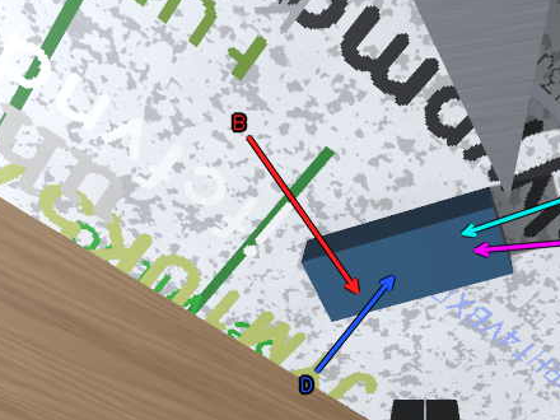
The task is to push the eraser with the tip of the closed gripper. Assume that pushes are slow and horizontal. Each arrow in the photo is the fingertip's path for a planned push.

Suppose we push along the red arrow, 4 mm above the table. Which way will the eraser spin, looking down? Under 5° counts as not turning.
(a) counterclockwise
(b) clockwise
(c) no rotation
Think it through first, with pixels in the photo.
The push goes from (249, 137) to (356, 291).
In the photo, it goes mostly down.
The center of mass is at (408, 256).
The push's line passes left of the center of mass.
Pushing down, left of the center of mass, turns it counterclockwise.
Answer: a
